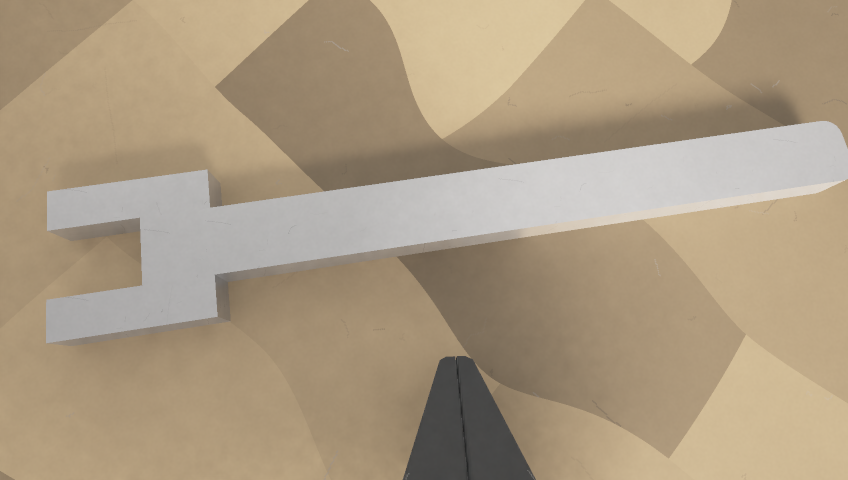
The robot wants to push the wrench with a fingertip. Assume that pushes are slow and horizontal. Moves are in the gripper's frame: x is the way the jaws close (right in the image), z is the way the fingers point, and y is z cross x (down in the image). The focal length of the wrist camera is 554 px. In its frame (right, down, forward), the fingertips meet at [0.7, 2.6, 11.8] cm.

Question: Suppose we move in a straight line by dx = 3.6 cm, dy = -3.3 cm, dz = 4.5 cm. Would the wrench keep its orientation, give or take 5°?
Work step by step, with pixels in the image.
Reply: The push goes from [455, 362] to [597, 122].
In the image, it goes mostly up.
The center of mass is at [428, 214].
The push's line passes right of the center of mass.
Pushing up, right of the center of mass, turns it counterclockwise.
Answer: No
